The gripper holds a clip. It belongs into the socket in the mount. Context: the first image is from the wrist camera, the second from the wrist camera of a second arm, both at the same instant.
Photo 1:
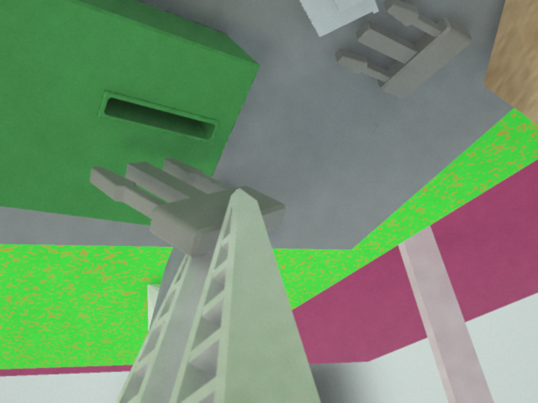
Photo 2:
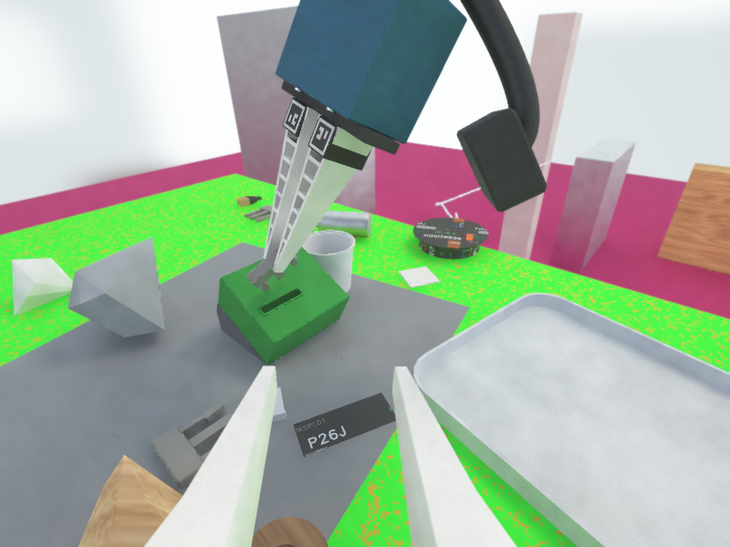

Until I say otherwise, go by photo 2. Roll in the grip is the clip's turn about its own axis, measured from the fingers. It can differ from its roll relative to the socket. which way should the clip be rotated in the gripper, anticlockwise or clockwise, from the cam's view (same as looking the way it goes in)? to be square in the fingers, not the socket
clockwise

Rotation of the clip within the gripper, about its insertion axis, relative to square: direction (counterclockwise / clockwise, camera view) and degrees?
counterclockwise, 8.1°

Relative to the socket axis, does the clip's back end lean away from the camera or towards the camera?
towards

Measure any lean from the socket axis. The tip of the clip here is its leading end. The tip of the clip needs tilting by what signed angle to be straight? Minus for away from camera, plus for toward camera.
+28.1°

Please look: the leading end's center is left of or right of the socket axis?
left

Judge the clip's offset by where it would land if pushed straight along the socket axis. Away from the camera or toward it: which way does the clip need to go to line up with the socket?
toward

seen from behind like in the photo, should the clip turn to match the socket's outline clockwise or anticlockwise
clockwise

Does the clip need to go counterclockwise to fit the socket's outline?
No
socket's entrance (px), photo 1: (162, 119)
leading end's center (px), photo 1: (134, 169)
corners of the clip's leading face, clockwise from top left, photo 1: (91, 167), (172, 157), (169, 170), (89, 182)
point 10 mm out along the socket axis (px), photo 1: (170, 134)
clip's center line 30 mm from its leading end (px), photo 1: (208, 209)
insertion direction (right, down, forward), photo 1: [-0.39, -0.55, 0.74]
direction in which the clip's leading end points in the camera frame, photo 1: [-0.79, -0.39, 0.47]
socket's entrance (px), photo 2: (281, 300)
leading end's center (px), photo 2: (280, 275)
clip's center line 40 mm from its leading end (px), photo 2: (272, 261)
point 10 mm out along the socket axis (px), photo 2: (283, 292)
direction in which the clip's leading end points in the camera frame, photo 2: [-0.09, 0.24, 0.97]
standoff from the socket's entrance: 10.1 mm
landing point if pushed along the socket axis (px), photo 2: (278, 284)
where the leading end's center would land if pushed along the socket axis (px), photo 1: (128, 152)

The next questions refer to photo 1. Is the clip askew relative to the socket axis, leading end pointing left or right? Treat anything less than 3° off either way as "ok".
left

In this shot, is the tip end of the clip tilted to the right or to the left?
It's tilted to the left.
